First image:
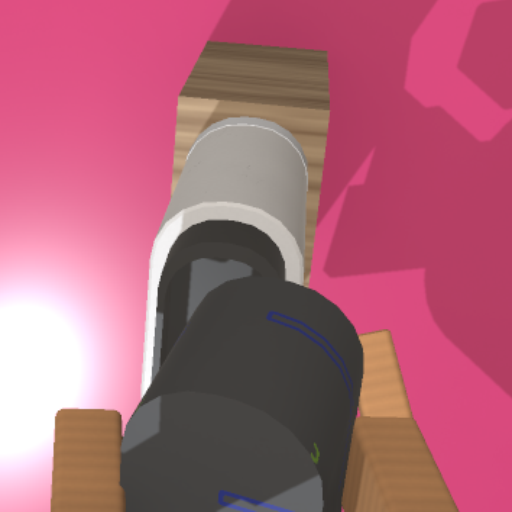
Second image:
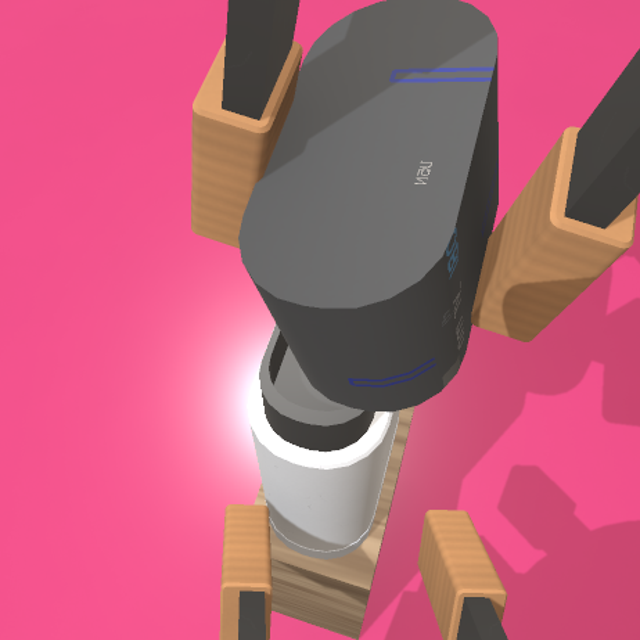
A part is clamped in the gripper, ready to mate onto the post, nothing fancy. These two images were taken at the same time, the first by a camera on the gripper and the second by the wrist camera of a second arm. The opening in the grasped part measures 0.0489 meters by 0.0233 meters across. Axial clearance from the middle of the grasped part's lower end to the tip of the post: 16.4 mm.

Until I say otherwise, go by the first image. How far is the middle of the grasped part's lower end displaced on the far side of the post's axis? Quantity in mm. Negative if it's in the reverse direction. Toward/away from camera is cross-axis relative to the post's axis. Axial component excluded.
-1.2
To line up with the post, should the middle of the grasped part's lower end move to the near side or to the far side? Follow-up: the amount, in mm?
1.2 mm to the far side
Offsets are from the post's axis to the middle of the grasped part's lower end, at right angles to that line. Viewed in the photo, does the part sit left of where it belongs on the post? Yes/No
No
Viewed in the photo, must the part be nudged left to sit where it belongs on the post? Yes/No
Yes
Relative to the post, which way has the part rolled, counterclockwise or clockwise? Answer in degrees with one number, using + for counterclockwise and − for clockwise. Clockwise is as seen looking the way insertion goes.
-0.6
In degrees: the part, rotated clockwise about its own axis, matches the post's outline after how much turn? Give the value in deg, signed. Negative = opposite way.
-0.6
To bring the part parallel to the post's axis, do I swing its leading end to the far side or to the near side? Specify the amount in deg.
7.5° to the far side
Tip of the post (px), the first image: [213, 367]
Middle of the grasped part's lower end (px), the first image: [267, 421]
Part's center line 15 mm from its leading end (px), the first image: [242, 481]
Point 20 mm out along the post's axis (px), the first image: [201, 428]
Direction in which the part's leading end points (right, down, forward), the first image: [0.39, -0.38, 0.84]
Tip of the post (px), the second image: [338, 314]
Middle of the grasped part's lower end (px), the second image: [399, 267]
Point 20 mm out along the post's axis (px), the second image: [340, 245]
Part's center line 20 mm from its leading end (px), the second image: [381, 188]
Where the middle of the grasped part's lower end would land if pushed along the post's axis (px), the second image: [391, 322]
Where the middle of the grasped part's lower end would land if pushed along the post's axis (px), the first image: [271, 371]
